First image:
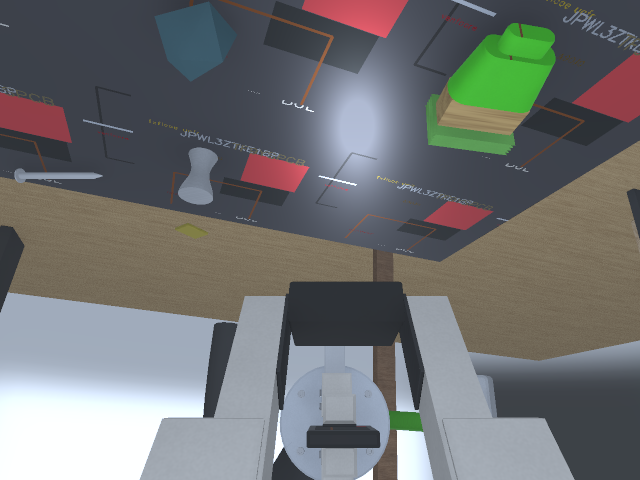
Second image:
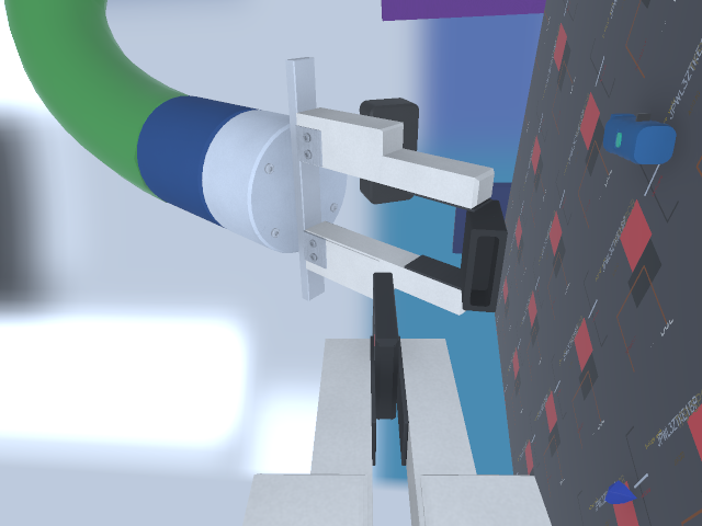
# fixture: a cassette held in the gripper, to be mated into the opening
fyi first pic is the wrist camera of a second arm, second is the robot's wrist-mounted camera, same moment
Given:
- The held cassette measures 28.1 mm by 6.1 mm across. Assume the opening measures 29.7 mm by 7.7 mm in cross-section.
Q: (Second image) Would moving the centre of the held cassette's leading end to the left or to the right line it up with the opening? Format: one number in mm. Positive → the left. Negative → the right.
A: -35
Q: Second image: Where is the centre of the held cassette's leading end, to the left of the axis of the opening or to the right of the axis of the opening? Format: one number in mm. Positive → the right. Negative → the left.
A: -35
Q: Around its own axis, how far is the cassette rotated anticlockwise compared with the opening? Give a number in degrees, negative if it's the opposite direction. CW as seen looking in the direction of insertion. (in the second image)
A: 0.0
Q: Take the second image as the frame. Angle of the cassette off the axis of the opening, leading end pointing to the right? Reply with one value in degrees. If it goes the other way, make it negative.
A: -8.0
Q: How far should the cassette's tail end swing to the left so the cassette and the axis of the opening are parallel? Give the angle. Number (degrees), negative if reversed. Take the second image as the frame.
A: 8.0
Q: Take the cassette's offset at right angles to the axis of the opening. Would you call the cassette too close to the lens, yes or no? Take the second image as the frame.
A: Yes
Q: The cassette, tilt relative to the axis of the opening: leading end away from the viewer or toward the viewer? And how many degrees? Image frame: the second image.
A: 0.6° toward
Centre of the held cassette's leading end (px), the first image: x=343, y=439
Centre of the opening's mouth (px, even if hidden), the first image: x=343, y=328
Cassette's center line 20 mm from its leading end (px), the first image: x=341, y=435
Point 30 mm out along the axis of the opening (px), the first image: x=340, y=348
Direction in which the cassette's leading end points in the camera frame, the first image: [0.00, -0.34, -0.94]
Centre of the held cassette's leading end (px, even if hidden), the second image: x=381, y=307
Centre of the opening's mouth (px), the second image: x=483, y=272
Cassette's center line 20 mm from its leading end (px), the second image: x=384, y=345
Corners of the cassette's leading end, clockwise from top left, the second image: x=376, y=272, x=389, y=272, x=387, y=338, x=375, y=338
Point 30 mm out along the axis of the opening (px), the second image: x=490, y=319
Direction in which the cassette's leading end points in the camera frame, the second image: [0.01, -0.48, 0.88]
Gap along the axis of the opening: 28 mm
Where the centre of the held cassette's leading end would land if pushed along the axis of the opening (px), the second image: x=390, y=265
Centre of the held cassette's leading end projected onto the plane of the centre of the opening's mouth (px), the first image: x=346, y=434
